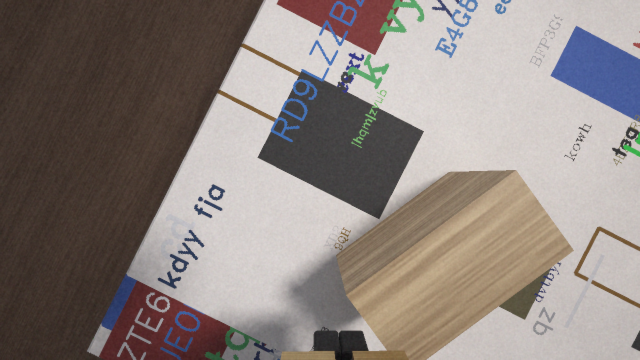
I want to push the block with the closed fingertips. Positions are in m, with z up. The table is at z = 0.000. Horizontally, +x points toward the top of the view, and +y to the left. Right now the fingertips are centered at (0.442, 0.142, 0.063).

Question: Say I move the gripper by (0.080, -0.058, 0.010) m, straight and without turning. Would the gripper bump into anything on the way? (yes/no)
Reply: yes

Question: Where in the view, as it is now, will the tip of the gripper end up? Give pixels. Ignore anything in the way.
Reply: (485, 172)

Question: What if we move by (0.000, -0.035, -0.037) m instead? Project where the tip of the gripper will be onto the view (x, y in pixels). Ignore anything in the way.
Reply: (397, 318)

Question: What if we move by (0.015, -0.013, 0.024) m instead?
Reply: (379, 354)
